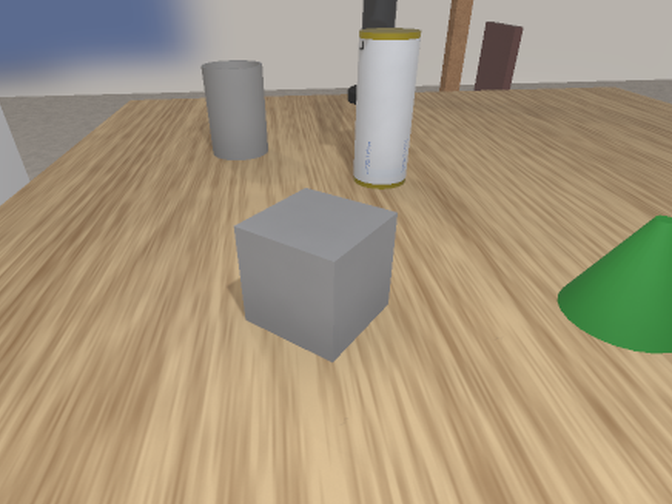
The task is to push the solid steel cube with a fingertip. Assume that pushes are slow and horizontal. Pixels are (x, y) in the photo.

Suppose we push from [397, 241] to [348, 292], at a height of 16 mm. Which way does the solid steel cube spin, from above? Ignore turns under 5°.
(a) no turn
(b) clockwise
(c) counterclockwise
b
